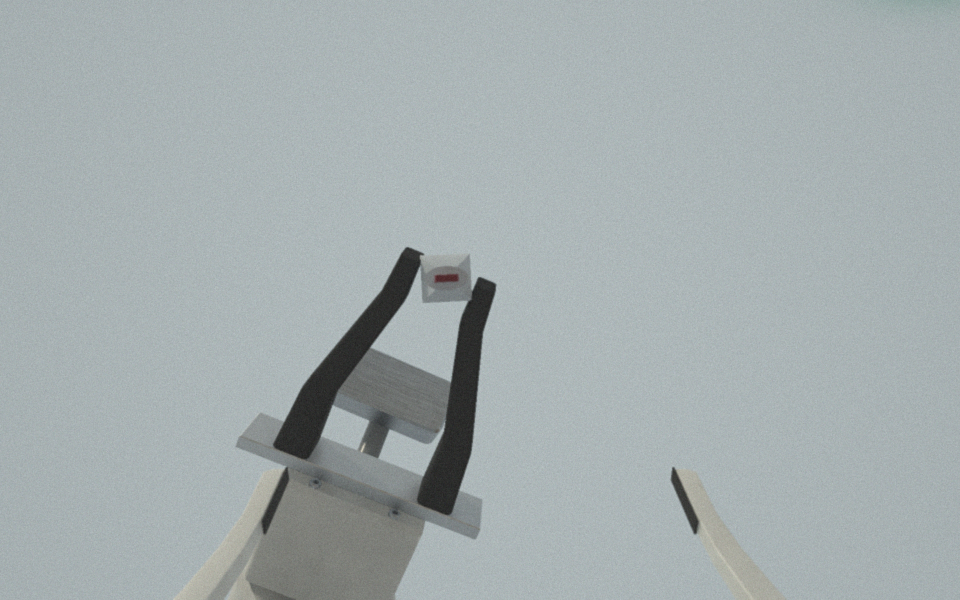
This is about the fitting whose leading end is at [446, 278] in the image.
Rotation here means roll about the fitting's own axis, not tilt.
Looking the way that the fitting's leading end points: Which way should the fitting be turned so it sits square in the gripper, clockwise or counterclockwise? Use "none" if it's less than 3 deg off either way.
Counterclockwise

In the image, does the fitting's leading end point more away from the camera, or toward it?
Toward

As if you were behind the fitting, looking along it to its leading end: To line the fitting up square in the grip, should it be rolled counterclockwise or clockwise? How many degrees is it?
Counterclockwise, 25.3 deg

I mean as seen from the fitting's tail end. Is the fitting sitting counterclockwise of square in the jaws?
No

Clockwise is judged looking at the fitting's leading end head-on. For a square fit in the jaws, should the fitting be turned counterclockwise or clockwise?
Clockwise
